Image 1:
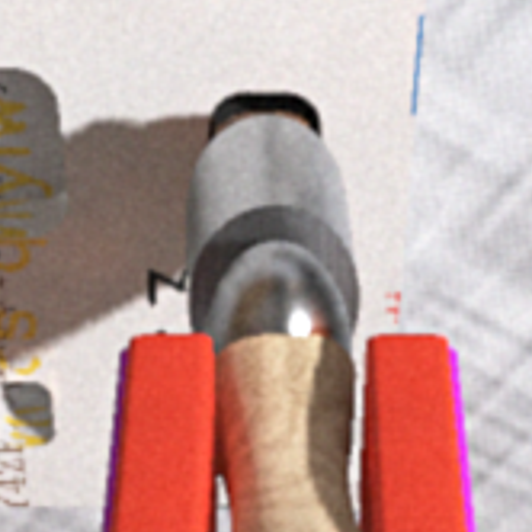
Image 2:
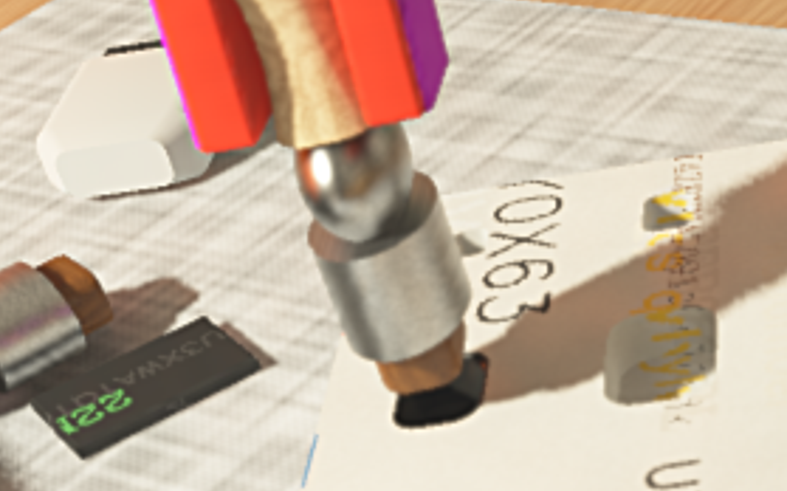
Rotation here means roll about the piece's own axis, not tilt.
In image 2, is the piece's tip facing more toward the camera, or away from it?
away

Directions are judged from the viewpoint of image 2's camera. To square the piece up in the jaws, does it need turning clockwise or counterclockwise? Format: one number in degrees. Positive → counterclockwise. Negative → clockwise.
0.0
